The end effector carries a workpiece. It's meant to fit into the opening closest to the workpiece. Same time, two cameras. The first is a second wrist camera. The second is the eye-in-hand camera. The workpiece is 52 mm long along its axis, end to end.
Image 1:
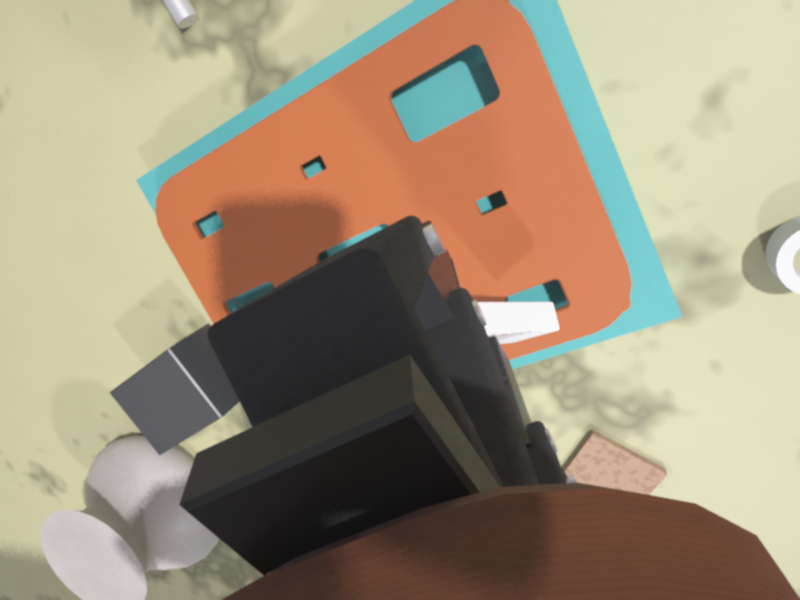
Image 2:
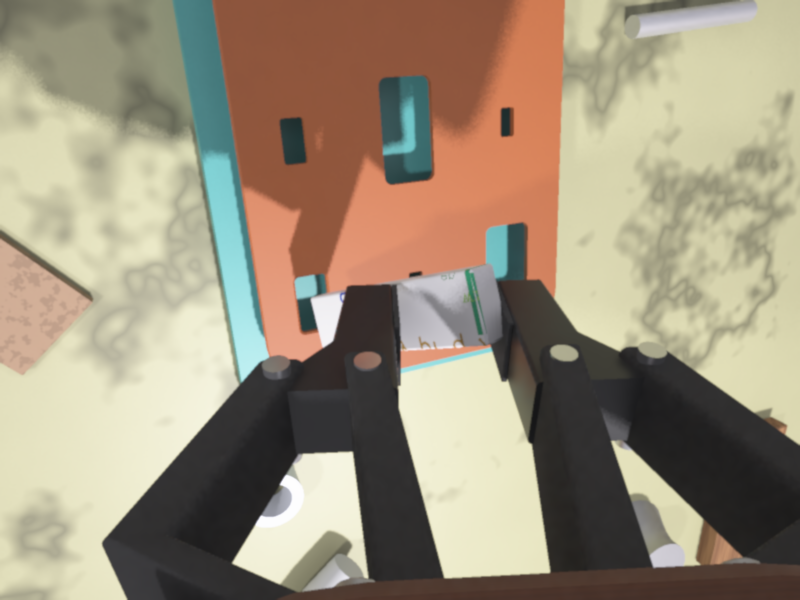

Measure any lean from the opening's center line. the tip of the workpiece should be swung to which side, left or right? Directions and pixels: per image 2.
right
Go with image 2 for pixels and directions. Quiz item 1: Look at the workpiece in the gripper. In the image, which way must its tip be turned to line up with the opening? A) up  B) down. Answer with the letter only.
A
